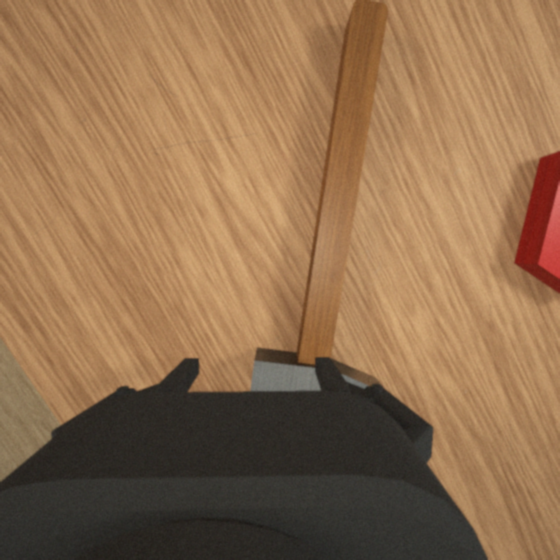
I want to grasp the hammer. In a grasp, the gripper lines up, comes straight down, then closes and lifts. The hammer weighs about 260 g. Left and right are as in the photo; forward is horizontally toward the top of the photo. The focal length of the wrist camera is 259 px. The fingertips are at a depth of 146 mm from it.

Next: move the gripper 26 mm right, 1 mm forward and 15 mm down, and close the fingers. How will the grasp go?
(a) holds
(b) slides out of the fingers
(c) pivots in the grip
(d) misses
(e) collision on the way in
a
